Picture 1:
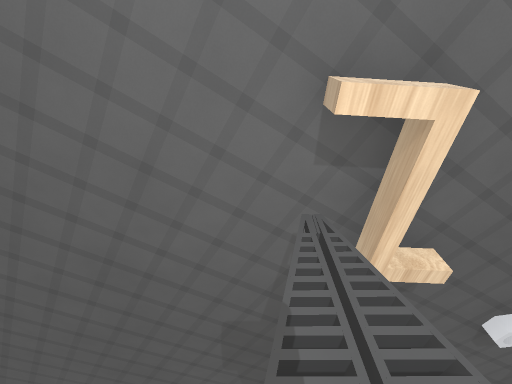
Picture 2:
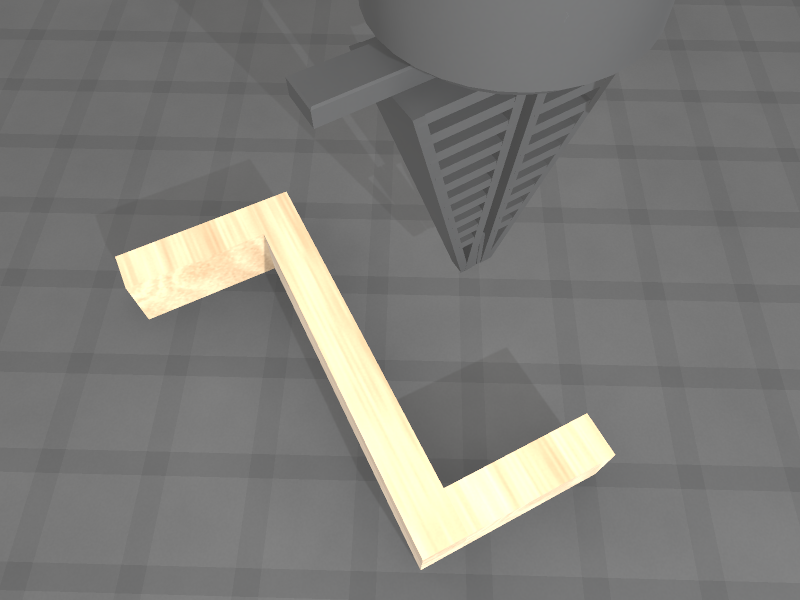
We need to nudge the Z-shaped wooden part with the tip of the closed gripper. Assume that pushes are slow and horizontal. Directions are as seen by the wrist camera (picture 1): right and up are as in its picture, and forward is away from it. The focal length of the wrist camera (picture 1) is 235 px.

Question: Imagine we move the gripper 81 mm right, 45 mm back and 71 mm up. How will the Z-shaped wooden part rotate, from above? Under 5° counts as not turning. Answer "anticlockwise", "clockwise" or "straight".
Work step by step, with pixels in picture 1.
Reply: The push goes from [311, 217] to [504, 78].
In picture 1, it goes mostly right.
The center of mass is at [396, 198]. Projected to the push's height, it's at [402, 205].
The push's line passes above the center of mass.
Pushing right, above the center of mass, turns it clockwise.
Answer: clockwise

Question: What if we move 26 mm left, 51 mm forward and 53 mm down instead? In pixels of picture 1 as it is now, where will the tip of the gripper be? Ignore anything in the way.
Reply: [268, 271]

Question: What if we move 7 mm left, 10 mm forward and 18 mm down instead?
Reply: [297, 241]

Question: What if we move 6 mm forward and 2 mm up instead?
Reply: [308, 213]

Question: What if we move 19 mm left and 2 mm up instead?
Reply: [282, 214]

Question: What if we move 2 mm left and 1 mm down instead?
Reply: [308, 218]

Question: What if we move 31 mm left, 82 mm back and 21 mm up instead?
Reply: [273, 177]

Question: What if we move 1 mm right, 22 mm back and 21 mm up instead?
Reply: [321, 185]
